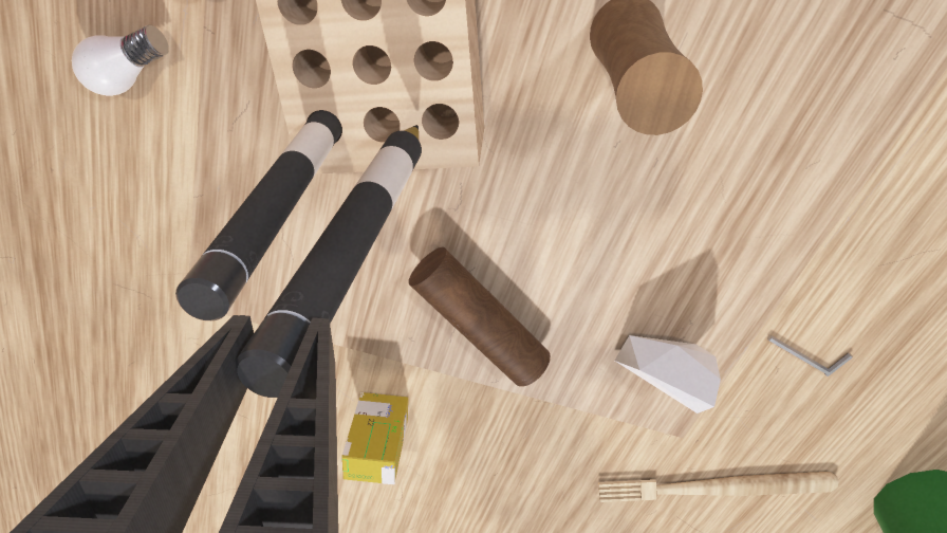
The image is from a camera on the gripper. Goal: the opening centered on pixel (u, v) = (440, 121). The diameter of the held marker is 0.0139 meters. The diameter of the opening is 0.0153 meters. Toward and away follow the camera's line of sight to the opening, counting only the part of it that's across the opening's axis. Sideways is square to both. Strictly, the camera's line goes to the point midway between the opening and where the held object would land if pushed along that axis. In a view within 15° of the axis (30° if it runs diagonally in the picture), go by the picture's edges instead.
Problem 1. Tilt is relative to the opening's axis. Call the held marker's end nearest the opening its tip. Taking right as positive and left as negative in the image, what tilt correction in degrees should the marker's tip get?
-4°
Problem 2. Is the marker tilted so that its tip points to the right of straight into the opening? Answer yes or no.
yes
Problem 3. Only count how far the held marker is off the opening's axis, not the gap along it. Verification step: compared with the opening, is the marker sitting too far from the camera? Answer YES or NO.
YES
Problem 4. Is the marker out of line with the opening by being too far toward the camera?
No
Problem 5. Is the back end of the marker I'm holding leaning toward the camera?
No.
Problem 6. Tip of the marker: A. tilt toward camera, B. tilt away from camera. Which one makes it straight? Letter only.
B
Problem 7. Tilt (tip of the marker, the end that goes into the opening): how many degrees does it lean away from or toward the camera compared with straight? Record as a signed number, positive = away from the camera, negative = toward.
-2°
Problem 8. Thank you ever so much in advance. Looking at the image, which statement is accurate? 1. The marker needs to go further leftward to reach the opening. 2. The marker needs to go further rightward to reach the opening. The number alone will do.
2
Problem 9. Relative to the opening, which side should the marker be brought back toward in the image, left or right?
Right
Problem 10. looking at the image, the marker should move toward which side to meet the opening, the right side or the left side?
the right side
